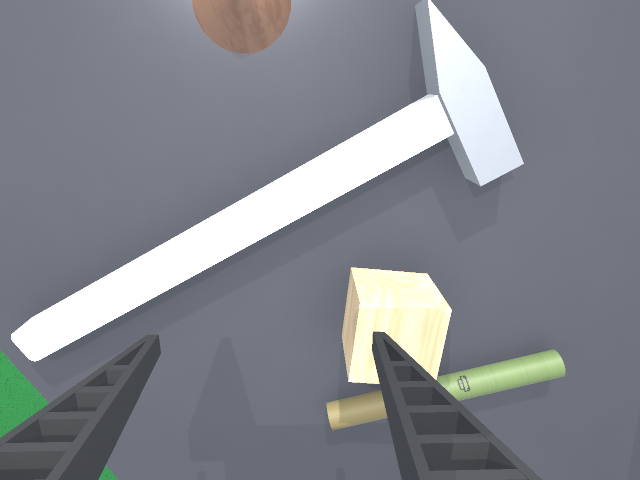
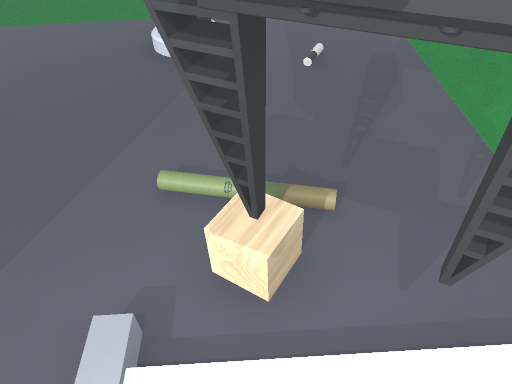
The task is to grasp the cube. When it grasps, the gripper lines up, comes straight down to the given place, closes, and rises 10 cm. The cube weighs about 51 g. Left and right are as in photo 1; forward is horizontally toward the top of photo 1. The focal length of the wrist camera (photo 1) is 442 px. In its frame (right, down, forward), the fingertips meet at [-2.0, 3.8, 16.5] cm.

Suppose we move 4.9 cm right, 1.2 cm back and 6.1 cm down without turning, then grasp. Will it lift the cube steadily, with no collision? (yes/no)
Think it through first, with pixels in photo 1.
Open fingertips: [297, 298] and [449, 296]
Their height above the table: 2.3 cm
Way in: clear.
The fingers overlap it by 2.0 cm from their tips.
Width at the pads: 4.3 cm
Once gripped, the pads press on it head-on.
Weight: about 51 g
Center of mass: [390, 324], 1.8 cm horizontally from the middle of where it's gripped
The pads can hold that.
Answer: yes
